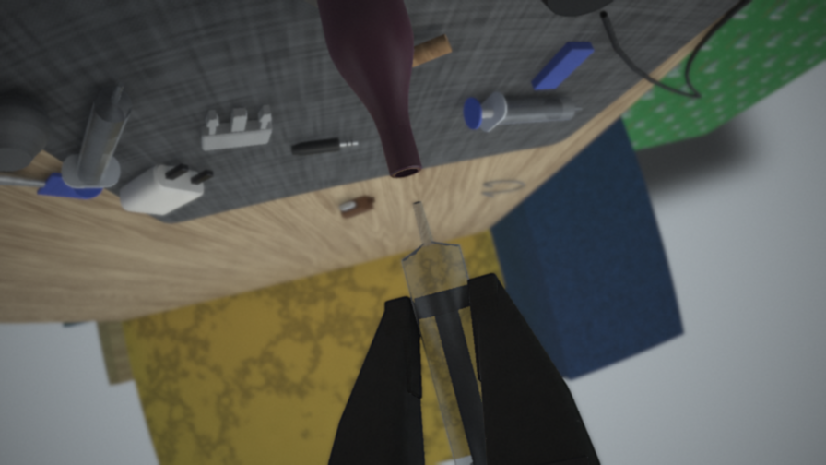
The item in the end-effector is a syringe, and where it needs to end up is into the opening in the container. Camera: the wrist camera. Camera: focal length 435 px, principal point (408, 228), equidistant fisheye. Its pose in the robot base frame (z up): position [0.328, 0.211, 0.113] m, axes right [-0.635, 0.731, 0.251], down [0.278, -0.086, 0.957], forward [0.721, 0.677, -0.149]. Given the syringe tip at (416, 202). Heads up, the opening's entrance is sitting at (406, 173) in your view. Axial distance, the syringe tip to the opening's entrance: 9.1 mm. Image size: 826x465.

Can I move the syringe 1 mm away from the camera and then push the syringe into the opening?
Not yet. That move goes the wrong way. Shift the syringe 1 mm towards the camera. Then guide it straight in.
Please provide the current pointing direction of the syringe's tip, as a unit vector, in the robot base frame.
[0.00, 0.00, -1.00]
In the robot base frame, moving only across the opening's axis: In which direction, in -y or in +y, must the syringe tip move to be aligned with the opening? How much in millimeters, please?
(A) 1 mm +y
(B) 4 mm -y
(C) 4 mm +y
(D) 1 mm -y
D
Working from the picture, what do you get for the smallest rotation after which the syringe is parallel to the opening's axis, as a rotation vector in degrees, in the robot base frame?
[0, 0, 0]
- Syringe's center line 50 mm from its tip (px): (460, 368)
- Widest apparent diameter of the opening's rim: 24 px
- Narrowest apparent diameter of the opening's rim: 6 px
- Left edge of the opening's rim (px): (395, 176)
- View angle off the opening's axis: 74°
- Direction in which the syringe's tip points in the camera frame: [-0.25, -0.96, 0.15]
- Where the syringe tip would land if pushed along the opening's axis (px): (409, 173)
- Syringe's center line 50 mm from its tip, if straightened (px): (460, 368)
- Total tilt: 0°
